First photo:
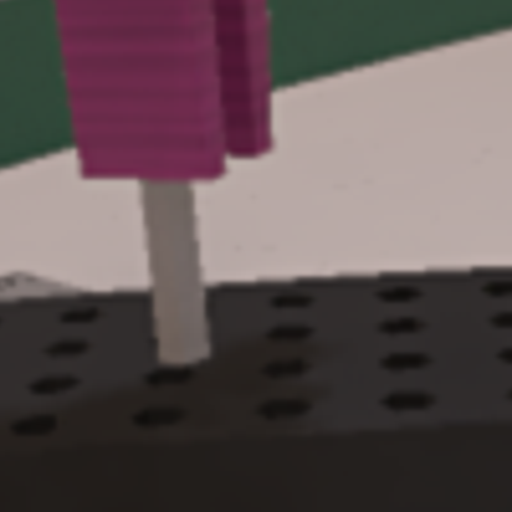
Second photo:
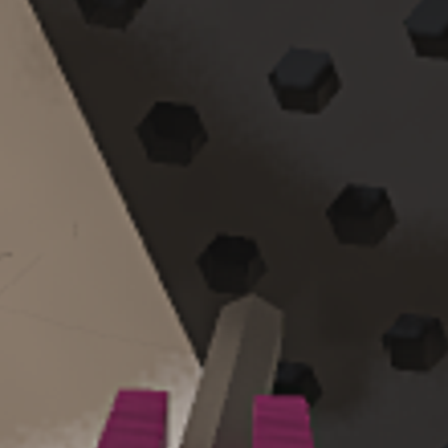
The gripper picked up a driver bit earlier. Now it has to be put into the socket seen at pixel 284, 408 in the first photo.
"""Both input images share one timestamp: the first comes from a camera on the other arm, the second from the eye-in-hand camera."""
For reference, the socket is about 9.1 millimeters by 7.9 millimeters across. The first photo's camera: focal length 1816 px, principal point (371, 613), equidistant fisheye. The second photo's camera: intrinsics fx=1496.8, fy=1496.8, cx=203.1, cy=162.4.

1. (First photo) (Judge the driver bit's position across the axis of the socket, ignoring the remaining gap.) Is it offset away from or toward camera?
Away
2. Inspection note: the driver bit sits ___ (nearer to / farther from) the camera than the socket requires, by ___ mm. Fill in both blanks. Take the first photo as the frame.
Farther from, 2 mm
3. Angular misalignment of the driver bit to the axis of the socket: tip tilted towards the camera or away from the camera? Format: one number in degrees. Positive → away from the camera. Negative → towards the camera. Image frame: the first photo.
6
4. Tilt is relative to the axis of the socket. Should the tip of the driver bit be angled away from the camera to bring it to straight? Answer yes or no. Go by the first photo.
no
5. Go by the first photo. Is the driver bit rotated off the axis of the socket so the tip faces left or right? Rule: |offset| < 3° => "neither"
neither
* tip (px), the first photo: (185, 355)
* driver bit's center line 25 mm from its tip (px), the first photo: (167, 197)
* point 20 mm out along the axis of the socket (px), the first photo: (273, 279)
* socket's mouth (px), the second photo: (288, 389)
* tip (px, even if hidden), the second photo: (252, 323)
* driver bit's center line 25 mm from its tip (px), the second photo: (224, 432)
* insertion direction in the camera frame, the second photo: [0.05, -0.32, 0.95]
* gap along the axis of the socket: 9 mm
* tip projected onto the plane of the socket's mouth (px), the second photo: (254, 293)
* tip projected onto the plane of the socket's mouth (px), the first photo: (190, 411)
